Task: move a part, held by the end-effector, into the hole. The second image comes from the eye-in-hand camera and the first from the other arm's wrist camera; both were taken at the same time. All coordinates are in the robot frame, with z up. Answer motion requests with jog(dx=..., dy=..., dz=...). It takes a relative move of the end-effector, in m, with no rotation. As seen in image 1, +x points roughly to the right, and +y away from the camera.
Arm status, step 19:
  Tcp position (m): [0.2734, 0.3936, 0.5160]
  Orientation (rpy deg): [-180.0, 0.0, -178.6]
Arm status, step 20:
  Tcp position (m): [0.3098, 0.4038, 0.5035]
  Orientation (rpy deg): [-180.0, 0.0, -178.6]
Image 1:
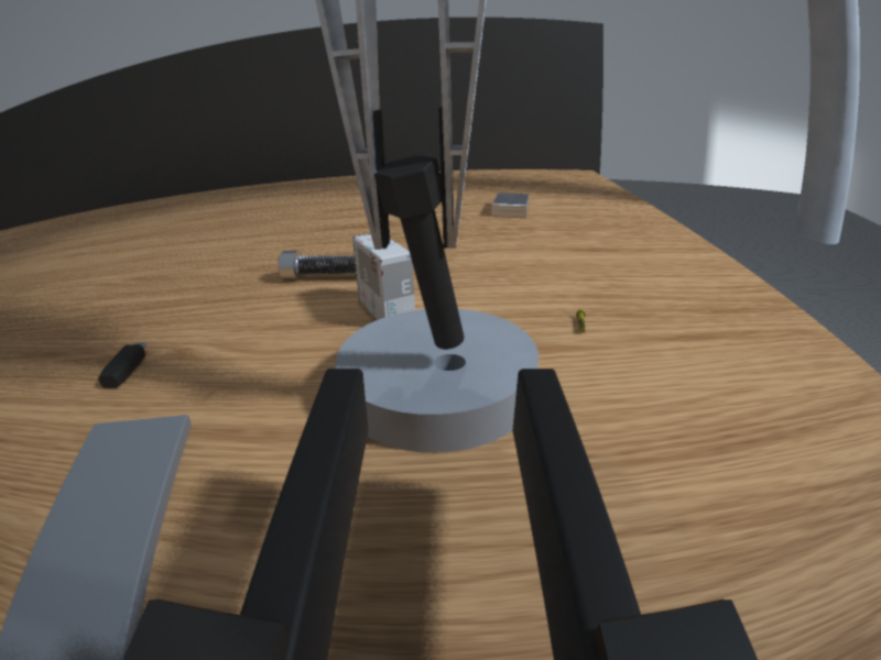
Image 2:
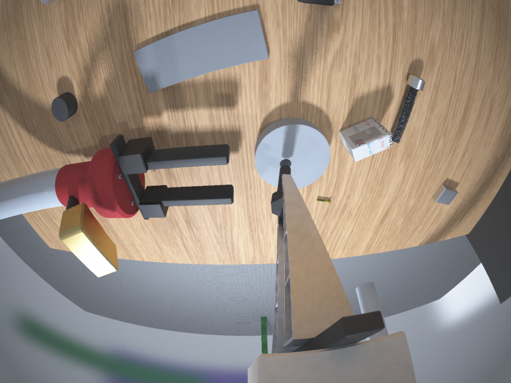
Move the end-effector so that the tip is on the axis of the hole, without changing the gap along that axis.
jog(dx=-0.0002, dy=0.0015, dz=0.0000)
